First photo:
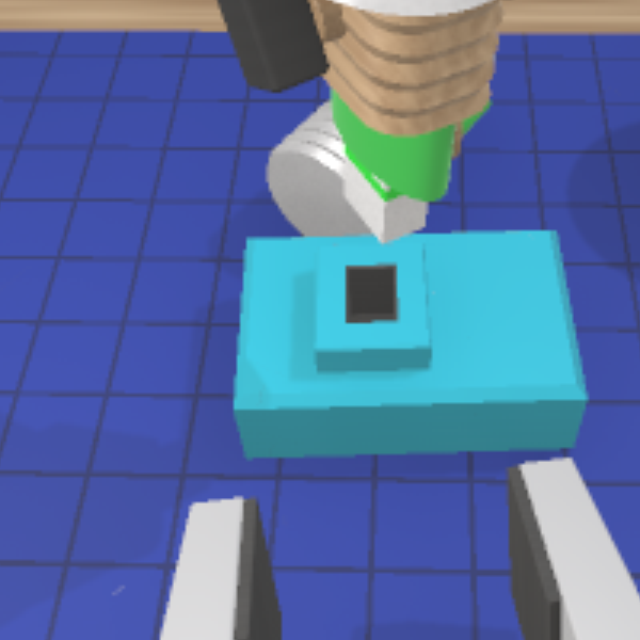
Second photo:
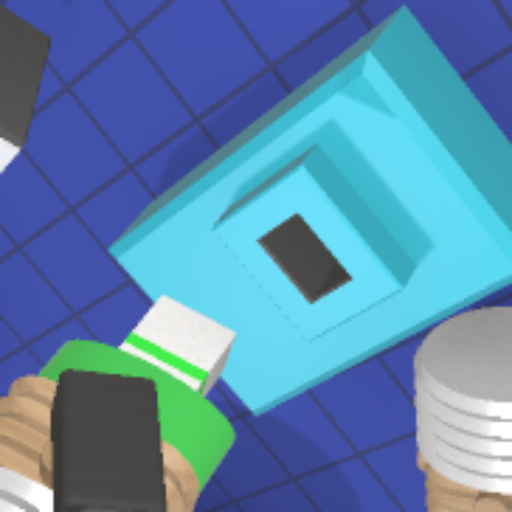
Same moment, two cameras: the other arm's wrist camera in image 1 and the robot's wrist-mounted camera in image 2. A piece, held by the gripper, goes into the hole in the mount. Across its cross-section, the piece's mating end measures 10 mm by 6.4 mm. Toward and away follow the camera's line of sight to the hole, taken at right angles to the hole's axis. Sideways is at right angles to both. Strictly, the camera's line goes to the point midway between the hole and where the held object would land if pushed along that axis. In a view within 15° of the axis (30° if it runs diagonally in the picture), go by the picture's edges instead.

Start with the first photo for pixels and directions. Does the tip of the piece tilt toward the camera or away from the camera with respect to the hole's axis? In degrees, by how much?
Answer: Toward, 1 degree
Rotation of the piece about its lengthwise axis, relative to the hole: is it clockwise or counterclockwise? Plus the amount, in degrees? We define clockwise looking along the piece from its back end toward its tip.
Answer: Counterclockwise, 29 degrees
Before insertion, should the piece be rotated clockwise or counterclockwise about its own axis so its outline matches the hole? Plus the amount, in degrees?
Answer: Clockwise, 29 degrees
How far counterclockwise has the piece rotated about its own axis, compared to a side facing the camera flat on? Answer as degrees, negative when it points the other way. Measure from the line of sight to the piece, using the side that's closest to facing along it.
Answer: 33
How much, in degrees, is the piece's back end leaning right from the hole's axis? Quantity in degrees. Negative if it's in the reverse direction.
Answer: 3
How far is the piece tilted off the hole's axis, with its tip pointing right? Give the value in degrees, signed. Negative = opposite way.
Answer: -3
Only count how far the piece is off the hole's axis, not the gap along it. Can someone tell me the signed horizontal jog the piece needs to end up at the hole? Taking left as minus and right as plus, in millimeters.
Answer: -2.1 mm
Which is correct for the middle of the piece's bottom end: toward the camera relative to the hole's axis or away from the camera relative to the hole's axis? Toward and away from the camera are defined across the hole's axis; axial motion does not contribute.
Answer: Toward
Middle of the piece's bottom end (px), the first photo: [384, 213]
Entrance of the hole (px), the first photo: [371, 293]
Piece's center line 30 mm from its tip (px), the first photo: [396, 12]
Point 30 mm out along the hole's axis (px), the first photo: [366, 144]
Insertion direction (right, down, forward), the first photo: [0.01, 0.59, 0.81]
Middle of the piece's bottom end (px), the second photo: [194, 331]
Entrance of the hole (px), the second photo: [304, 259]
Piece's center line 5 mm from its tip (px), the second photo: [175, 356]
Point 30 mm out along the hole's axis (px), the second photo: [212, 393]
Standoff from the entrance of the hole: 23.1 mm
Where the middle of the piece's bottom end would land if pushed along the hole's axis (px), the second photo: [266, 234]
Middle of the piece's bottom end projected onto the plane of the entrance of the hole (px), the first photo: [385, 320]
